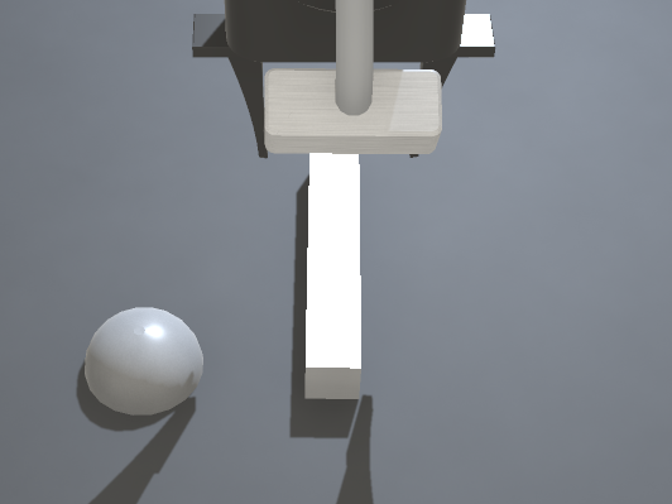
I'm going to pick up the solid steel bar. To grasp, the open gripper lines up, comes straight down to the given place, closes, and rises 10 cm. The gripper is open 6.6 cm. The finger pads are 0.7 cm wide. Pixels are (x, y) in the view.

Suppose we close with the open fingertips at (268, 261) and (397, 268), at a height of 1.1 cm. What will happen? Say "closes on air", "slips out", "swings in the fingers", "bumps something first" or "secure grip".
secure grip
